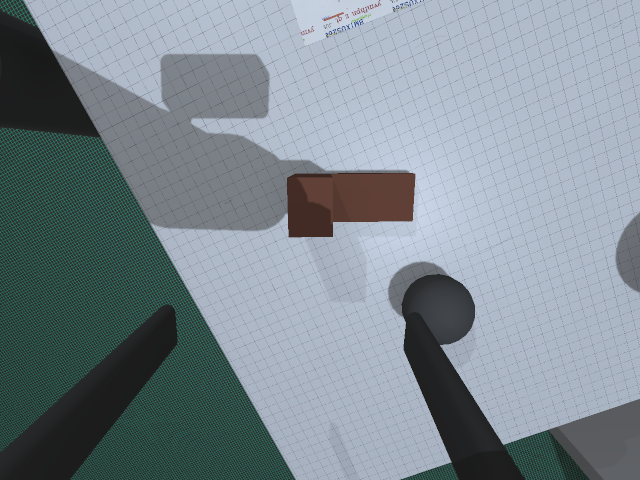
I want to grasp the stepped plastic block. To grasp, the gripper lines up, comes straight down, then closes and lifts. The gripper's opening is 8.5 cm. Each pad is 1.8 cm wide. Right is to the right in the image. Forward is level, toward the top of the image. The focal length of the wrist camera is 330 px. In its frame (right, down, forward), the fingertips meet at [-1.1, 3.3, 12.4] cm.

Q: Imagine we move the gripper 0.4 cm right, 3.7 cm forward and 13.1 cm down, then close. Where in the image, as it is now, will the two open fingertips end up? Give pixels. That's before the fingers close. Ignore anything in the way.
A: [254, 193] and [370, 196]

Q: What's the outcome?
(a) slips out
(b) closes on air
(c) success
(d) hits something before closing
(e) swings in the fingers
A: c
